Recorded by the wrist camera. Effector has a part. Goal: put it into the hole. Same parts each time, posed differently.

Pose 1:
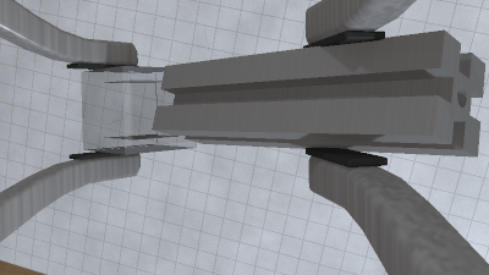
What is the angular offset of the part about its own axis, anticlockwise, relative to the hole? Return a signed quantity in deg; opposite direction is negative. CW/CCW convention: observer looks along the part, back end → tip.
-16
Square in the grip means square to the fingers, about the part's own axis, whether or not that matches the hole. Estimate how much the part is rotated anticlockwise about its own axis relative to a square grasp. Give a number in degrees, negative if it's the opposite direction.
-16
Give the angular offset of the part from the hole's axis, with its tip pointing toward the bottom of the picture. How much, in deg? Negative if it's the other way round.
1
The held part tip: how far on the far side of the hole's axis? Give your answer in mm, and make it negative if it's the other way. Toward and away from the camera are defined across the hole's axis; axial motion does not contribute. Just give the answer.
-10.9
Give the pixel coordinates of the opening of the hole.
[161, 109]
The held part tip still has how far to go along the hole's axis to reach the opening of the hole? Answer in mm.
26.9 mm

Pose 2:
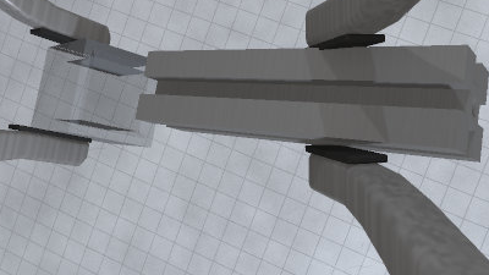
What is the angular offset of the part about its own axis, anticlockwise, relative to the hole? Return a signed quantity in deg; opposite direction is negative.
0
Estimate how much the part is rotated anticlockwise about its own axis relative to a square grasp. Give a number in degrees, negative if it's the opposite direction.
-13
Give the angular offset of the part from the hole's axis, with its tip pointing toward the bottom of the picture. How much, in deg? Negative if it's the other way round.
-4
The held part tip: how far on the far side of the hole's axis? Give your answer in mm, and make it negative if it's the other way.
-2.1
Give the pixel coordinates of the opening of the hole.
[120, 95]
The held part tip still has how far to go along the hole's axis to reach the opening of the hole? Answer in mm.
25.4 mm

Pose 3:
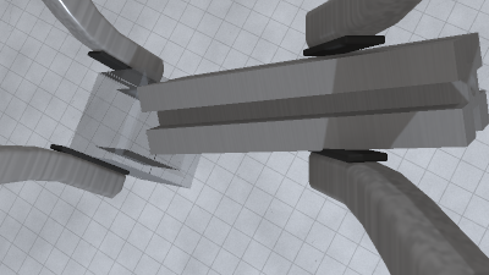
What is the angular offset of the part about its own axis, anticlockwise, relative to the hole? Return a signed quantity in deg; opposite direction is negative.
35
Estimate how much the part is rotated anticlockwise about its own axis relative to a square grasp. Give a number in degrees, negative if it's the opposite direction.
10
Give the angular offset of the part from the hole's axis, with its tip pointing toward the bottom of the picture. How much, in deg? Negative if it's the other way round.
4
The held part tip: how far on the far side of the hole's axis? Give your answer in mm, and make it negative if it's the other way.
-8.6
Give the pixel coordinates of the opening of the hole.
[168, 129]
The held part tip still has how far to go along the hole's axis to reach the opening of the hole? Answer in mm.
12.8 mm

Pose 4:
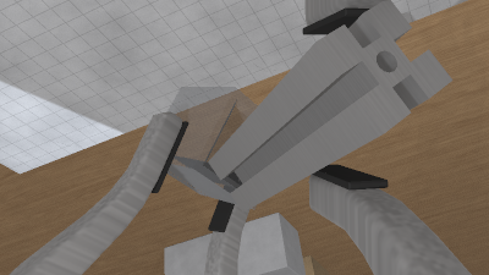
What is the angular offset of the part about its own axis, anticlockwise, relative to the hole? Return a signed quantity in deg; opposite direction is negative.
-31
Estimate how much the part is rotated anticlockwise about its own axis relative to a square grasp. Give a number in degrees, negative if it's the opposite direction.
29
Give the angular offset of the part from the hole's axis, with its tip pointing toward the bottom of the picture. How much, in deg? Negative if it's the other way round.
17
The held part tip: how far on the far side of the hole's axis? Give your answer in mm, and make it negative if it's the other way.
-3.9
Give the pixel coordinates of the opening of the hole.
[245, 149]
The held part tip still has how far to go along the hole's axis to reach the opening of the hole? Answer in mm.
7.2 mm

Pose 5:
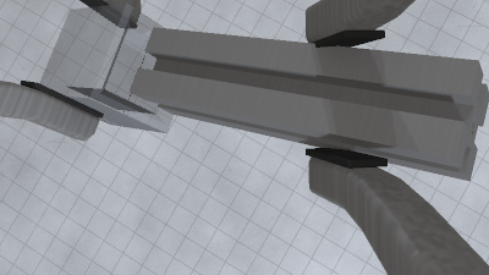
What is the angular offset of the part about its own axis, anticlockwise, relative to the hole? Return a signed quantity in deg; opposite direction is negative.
1
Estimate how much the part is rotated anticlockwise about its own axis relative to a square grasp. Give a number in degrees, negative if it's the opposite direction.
-20
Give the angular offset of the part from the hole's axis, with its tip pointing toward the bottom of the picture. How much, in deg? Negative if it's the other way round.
-6
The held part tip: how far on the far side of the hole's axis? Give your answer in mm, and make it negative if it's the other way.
-4.7
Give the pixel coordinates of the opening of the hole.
[148, 71]
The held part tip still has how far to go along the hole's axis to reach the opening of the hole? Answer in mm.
12.1 mm

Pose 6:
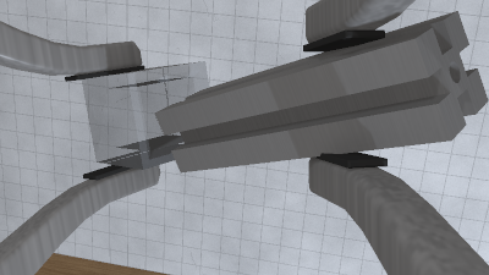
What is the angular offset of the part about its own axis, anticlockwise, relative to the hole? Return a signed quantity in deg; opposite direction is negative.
12
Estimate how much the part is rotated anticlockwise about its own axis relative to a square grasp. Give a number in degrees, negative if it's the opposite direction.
21
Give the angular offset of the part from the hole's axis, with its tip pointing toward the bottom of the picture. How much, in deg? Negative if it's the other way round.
9
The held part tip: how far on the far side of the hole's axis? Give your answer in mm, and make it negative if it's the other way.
-4.1
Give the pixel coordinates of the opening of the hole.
[175, 112]
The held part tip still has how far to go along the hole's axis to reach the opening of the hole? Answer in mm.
12.8 mm
